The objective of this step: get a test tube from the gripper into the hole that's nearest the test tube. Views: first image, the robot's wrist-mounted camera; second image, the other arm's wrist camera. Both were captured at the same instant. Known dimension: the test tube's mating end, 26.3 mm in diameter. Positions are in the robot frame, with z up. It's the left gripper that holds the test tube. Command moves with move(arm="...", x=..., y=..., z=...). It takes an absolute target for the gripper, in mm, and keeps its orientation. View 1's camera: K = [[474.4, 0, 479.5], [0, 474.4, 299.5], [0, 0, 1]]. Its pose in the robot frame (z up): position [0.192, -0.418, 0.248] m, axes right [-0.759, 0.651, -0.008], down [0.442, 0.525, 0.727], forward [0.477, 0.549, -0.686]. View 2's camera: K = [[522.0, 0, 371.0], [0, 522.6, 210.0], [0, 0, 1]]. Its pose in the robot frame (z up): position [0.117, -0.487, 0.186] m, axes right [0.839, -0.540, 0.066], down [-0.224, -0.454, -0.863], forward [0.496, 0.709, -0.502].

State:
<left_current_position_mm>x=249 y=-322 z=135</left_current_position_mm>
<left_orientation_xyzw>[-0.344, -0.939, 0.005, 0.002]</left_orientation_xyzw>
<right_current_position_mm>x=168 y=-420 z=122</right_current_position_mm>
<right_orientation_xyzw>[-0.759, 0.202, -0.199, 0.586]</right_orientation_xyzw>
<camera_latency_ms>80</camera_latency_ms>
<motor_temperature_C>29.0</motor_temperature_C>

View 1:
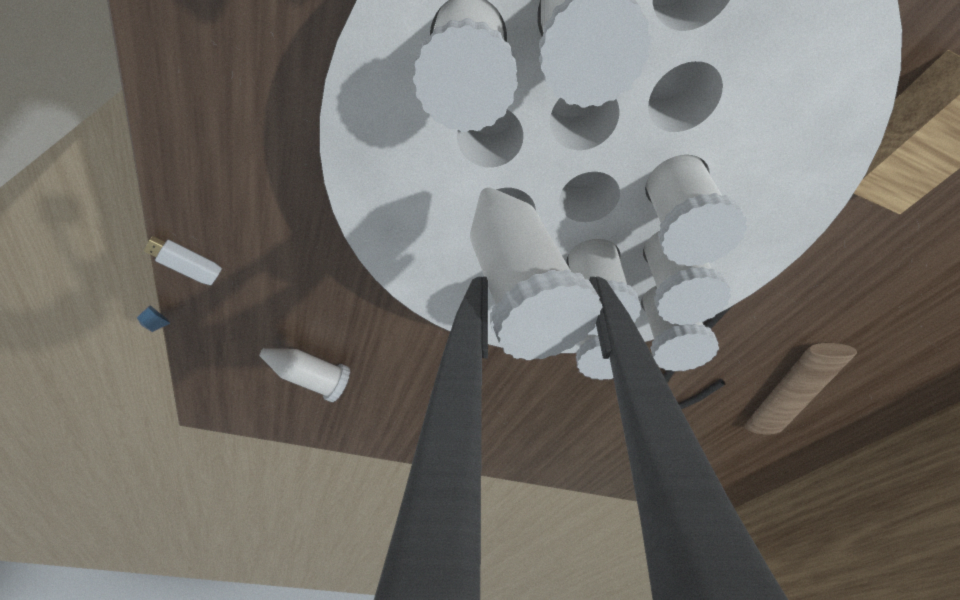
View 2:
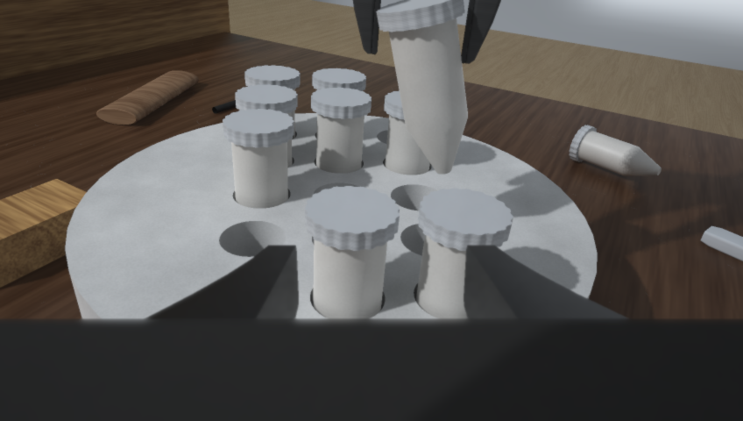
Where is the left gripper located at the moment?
x=249 y=-322 z=135
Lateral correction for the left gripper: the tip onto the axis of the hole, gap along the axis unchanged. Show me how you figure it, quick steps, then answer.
Now at x=249 y=-322 z=135
Move by x=-6 y=-5 z=0
x: 249 - 6 = 243
y: -322 - 5 = -327
z: 135 + 0 = 135
So: move(arm="left", x=243, y=-327, z=135)
